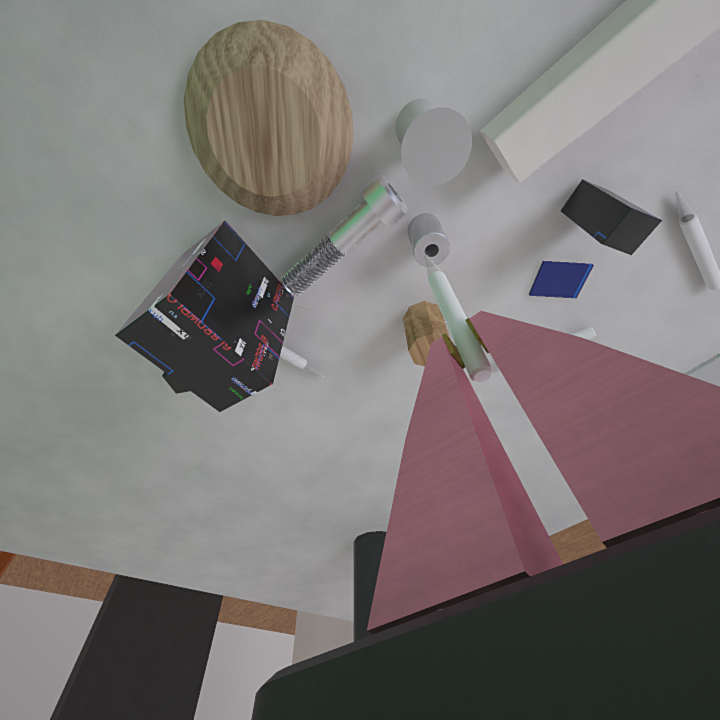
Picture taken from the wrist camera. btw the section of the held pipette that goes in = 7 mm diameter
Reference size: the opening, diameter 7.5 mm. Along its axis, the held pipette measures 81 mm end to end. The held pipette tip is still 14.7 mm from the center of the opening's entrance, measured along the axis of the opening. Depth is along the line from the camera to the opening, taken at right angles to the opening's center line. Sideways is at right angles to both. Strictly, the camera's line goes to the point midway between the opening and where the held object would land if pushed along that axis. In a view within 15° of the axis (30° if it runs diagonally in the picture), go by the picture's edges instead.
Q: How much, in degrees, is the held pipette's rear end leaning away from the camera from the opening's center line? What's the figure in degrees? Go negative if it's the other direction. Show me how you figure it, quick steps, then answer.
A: Tip at [425, 256]
50 mm back along its center line: [455, 319]
If it were straight, that would be at [444, 312]
The difference has a component of 10.6 px farther from the camera
At about 2.05 px/mm, that's 10.6 / 2.05 = 5.2 mm
Its rear end leans asin(5.2 / 50) = 6° that way, so its tip points closer to the camera
So: 6

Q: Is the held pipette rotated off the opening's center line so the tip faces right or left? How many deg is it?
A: left, 4°

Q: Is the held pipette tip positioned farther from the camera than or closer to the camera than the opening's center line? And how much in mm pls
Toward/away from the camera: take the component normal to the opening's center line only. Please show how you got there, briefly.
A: Tip at [425, 256], opening at [431, 250]
Gap along the axis ≈ 14.7 mm
Pushed straight in, it lands at [421, 243]
Its miss has a component of 10.3 px closer to the camera
Scale that way ≈ 1.74 px/mm
Offset = 10.3 / 1.74 = 5.9 mm
So: closer, 5.9 mm
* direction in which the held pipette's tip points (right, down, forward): [-0.09, -0.69, 0.72]
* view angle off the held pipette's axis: 33°
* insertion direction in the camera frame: [0.01, -0.64, 0.77]
